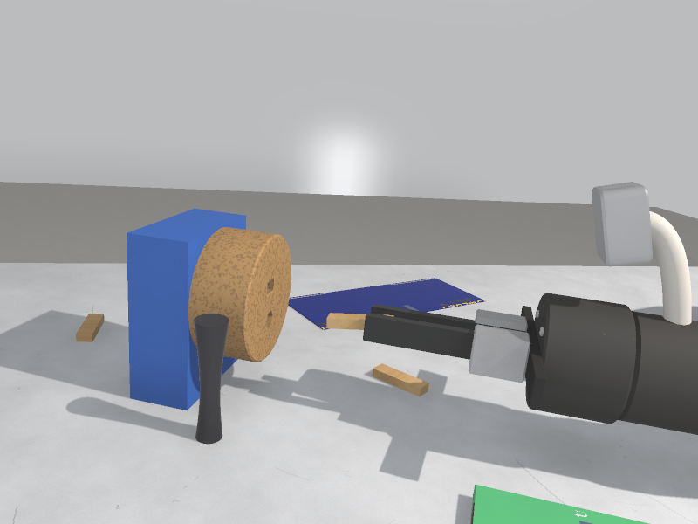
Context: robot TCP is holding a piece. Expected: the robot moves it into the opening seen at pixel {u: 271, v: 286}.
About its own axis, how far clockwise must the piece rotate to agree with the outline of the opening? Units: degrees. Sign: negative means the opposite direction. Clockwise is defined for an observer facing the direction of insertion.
-3
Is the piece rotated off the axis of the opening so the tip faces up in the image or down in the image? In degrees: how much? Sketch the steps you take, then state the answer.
Tip at (328, 320)
20 mm back along its center line: (359, 321)
If it were straight, that would be at (359, 325)
The difference has a component of 4.0 px up in the image
At about 1.6 px/mm, that's 4.0 / 1.6 = 2.5 mm
Its tail end leans asin(2.5 / 20) = 7° that way, so its tip points down in the image
Answer: Down, 7°
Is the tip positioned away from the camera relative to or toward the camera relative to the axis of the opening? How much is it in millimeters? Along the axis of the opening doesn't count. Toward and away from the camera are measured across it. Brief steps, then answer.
Tip at (328, 320), opening at (271, 286)
Gap along the axis ≈ 40.3 mm
Pushed straight in, it lands at (268, 310)
Its miss has a component of 1.5 px away from the camera
Scale that way ≈ 0.49 px/mm
Offset = 1.5 / 0.49 = 3.1 mm
Answer: Away, 3.1 mm
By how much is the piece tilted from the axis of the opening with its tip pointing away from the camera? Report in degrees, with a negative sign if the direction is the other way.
-2
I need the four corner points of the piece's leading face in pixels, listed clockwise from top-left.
(329, 312), (330, 322), (326, 328), (326, 318)
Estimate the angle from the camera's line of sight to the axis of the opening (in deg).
72°
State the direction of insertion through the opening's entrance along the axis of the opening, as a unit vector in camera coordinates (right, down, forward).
[-0.97, -0.15, 0.20]
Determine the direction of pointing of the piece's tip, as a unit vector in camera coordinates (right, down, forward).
[-0.99, -0.03, 0.15]
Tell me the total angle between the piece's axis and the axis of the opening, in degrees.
8°
